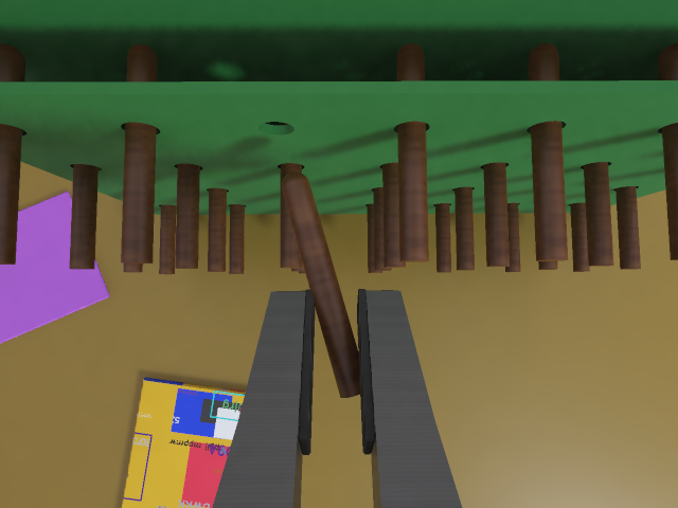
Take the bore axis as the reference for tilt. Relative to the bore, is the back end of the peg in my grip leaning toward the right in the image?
Yes
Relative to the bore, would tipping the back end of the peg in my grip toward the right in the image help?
No
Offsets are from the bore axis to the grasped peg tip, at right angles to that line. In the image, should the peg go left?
Yes
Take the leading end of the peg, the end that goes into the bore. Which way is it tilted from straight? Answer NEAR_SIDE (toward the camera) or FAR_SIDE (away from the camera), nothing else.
FAR_SIDE
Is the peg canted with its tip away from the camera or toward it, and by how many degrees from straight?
Tip away from the camera, 4°
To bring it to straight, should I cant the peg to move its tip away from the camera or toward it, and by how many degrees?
Tip toward the camera, 4°
